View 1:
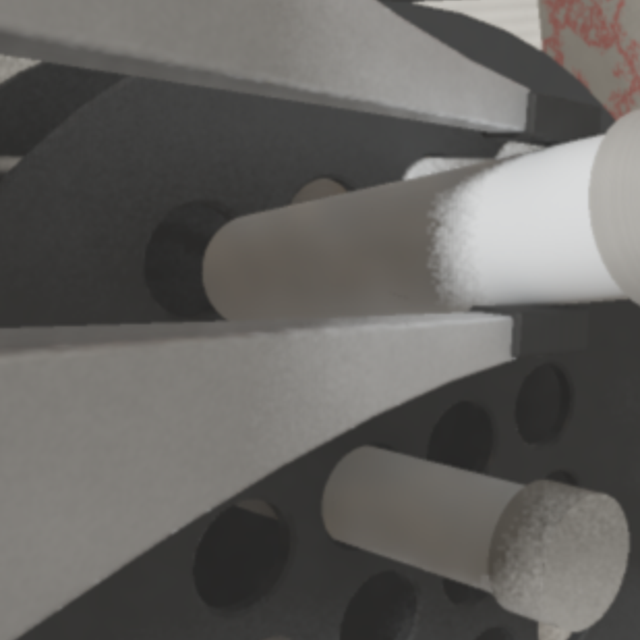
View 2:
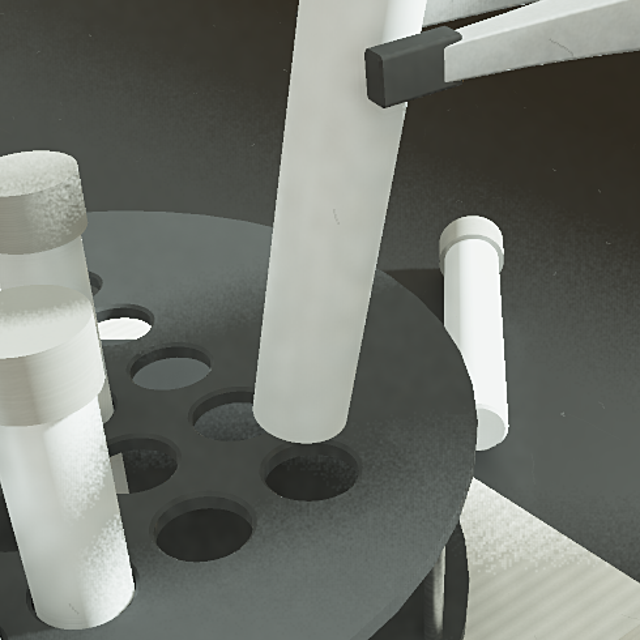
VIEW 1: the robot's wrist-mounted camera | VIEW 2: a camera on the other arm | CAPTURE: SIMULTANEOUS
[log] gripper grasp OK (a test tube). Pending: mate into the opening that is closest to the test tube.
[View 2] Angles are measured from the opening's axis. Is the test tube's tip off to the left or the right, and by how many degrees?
The left, 9°
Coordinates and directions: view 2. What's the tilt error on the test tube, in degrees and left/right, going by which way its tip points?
9° left
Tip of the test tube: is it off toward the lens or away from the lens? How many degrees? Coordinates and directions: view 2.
Away from the lens, 5°
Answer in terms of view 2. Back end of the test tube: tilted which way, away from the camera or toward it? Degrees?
Toward the camera, 5°
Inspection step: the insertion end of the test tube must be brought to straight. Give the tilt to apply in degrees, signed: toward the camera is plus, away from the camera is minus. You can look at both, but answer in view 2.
5°
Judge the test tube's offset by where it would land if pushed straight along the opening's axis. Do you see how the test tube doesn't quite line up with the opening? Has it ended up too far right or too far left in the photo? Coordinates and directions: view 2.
It's ended up too far left.
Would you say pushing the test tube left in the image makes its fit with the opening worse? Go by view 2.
Yes
